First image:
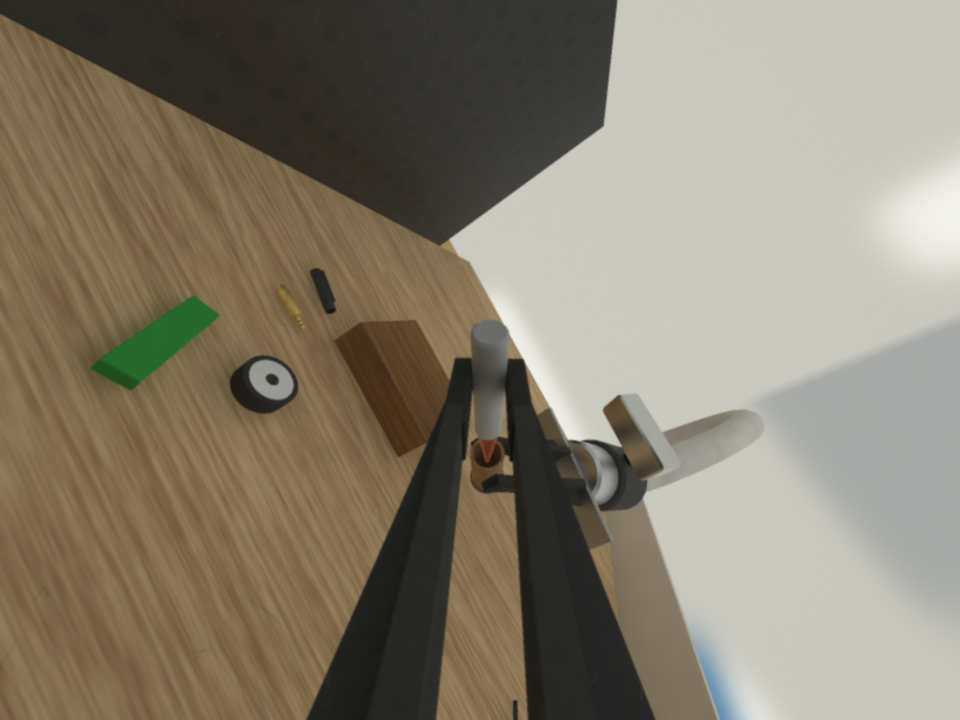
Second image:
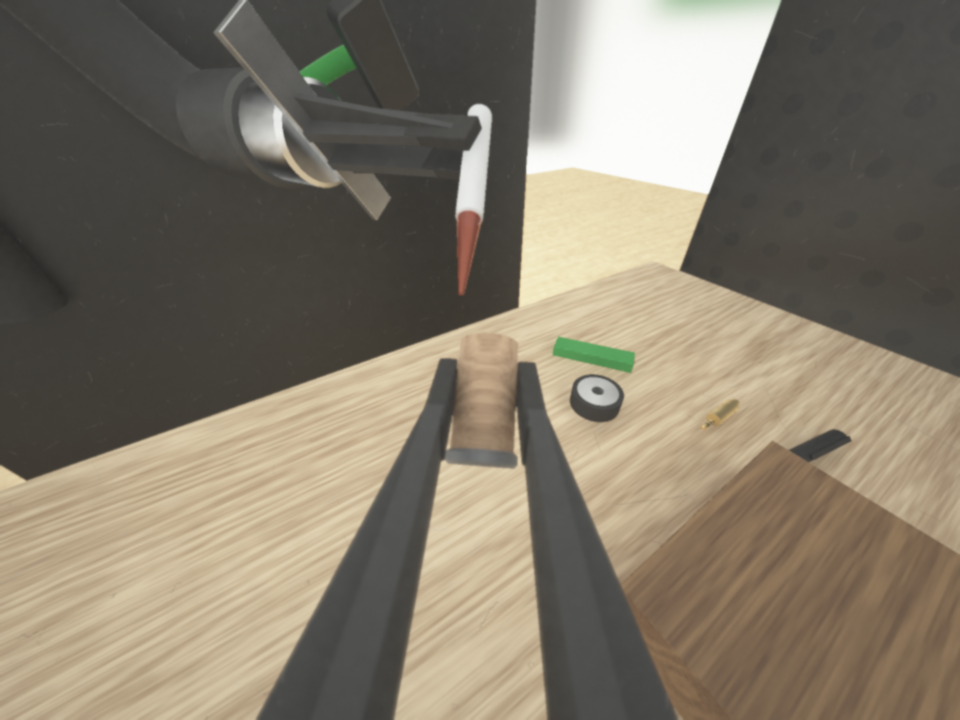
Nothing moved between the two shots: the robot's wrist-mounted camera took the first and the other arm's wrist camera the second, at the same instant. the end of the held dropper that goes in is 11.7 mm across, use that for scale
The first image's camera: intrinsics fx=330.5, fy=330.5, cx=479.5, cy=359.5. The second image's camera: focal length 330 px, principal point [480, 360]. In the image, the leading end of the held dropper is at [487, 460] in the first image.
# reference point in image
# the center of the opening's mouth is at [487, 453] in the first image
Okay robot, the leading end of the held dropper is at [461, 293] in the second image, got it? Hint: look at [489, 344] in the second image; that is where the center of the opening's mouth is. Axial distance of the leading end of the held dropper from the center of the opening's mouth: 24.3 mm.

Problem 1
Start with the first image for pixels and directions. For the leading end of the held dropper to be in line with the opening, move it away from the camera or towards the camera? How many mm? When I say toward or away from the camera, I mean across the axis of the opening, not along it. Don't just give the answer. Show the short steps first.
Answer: The first image: tip at [487, 460], opening at [487, 453]
The second image: tip at [461, 293], opening at [489, 344]
Let g be the gap along the axis, d the offset away from the first image's camera, and s the offset to the right in the first image
s ≈ 0.1 mm
In the first image it looks -3.9 mm out along the axis: 0.39 g + 0.92 d = -3.9
In the second image it looks 21.0 mm out along the axis: 0.93 g + 0.11 d + 0.35 s = 21.0
Solving: g = 24.3 mm, d = -14.5 mm
Answer: Away, 14.5 mm
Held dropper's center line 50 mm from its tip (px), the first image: [488, 418]
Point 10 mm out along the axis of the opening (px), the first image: [487, 447]
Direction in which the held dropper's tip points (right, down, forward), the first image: [0.01, 0.62, 0.78]
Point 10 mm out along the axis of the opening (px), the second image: [490, 321]
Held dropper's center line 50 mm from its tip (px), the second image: [470, 202]
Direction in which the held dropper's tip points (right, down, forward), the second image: [-0.07, 0.95, -0.32]
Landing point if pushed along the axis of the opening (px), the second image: [455, 345]
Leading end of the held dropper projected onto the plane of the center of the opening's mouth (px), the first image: [487, 474]
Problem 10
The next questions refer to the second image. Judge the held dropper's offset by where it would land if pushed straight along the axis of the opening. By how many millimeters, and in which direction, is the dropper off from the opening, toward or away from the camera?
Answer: 5.1 mm away from the camera
